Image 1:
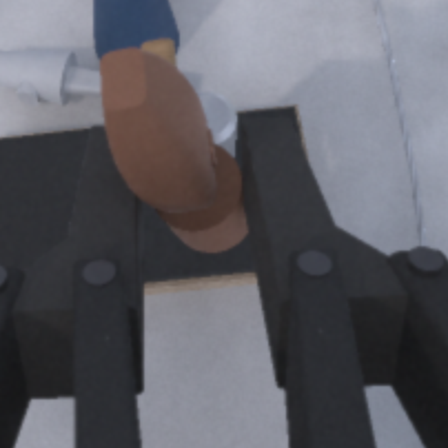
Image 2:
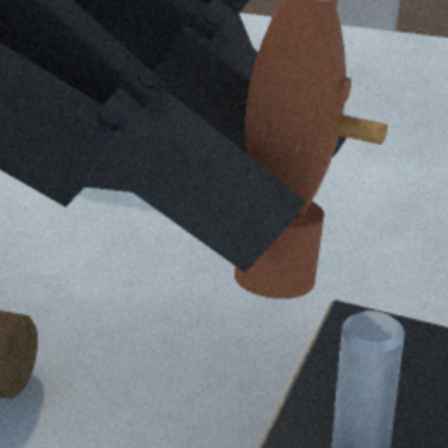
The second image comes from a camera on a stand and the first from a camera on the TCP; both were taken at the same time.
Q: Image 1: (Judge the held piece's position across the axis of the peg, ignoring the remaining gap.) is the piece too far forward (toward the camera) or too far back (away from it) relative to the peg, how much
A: too far forward, 24 mm
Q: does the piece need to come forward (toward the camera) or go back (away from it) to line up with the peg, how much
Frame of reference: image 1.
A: back, 24 mm
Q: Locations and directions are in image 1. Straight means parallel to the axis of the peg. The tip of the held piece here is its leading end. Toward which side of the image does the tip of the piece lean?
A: Right
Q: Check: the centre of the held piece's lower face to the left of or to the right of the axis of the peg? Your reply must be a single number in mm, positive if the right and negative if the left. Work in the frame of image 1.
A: 1
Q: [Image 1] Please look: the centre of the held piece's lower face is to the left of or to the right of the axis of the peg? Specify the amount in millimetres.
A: right, 1 mm
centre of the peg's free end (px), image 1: (207, 115)
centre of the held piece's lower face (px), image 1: (212, 209)
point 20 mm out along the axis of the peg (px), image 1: (206, 76)
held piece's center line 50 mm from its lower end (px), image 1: (150, 118)
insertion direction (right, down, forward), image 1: [0.08, 0.48, 0.87]
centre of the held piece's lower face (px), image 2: (274, 279)
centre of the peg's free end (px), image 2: (373, 326)
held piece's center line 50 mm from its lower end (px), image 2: (301, 64)
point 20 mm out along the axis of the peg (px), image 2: (381, 252)
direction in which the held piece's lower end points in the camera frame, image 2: [-0.12, 0.91, 0.39]
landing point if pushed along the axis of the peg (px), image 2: (273, 295)
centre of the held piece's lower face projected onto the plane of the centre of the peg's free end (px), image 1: (212, 215)
